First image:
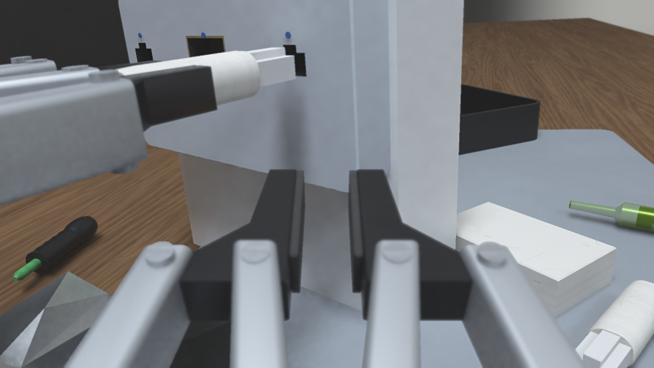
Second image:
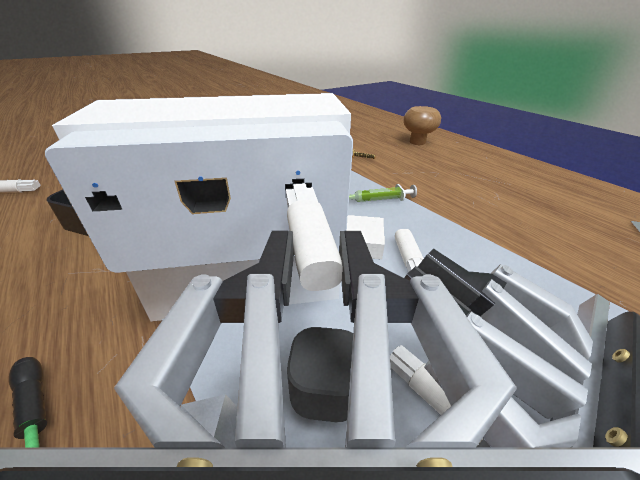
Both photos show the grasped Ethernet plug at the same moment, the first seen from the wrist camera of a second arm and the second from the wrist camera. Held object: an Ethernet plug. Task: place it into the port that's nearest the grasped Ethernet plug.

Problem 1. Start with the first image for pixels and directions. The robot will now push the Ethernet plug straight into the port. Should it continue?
Yes. It's lined up and straight, so push it straight in.
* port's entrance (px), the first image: [291, 64]
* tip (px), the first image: [280, 66]
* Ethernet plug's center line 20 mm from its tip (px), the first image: [229, 76]
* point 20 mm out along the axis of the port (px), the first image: [240, 74]
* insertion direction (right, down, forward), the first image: [0.63, -0.31, 0.71]
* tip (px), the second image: [299, 195]
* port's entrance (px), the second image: [298, 190]
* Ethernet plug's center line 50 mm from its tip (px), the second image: [320, 271]
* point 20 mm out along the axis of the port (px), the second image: [303, 213]
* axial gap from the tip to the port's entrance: 0.44 cm
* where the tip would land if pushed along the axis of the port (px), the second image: [298, 190]
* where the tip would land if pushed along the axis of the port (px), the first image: [291, 64]
